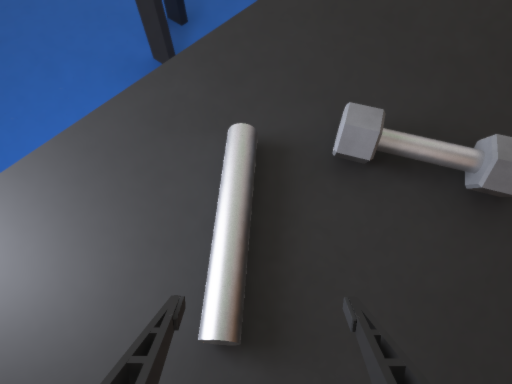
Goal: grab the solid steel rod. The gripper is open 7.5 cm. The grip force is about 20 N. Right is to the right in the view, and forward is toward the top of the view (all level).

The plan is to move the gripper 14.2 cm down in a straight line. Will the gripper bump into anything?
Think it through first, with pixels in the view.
Path of the gripper's tip: (264, 301) to (261, 339)
Height above the table: 13.5 cm to -0.7 cm
After 10.2 cm, a finger hits the solid steel rod at (210, 336).
Answer: Yes.
